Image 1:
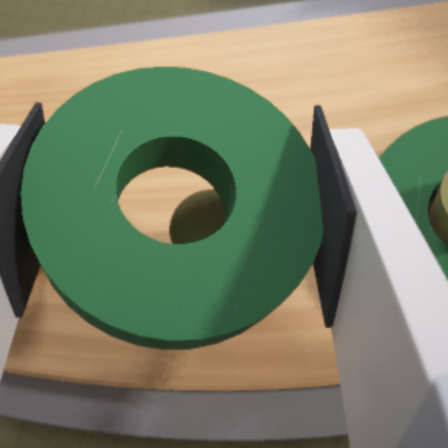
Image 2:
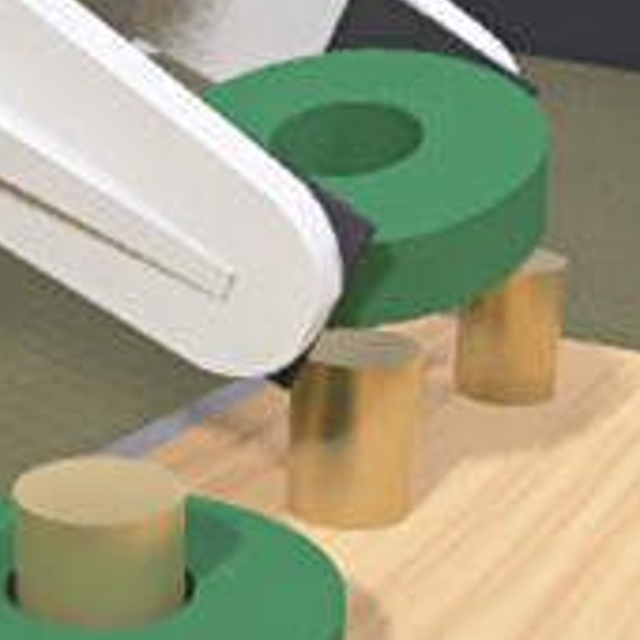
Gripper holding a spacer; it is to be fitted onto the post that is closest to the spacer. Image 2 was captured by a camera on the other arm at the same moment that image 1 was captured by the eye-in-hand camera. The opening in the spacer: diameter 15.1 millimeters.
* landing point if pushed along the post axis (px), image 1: (192, 240)
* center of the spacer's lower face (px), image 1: (170, 214)

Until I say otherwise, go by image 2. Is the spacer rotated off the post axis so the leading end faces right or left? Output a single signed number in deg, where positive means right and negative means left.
6.9

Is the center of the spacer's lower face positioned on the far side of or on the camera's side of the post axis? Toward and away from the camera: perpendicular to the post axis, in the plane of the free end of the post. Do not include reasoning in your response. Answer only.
far side

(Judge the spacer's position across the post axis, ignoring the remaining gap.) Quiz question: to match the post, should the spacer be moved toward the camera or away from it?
Toward it
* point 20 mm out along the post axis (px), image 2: (367, 148)
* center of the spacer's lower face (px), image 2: (354, 216)
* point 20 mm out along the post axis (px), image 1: (175, 176)
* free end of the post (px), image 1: (208, 226)
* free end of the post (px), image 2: (357, 346)
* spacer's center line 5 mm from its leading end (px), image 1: (173, 200)
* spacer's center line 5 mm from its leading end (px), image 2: (349, 173)
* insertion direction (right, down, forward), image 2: [-0.03, 0.95, 0.30]
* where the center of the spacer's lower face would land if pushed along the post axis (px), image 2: (348, 335)

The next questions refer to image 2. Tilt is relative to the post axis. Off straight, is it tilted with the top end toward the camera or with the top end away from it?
Top toward

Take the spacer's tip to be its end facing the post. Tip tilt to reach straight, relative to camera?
19.3° toward the camera.

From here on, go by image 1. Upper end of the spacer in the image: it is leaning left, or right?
right

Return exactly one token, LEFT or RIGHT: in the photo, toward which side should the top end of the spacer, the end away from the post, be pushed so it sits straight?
LEFT
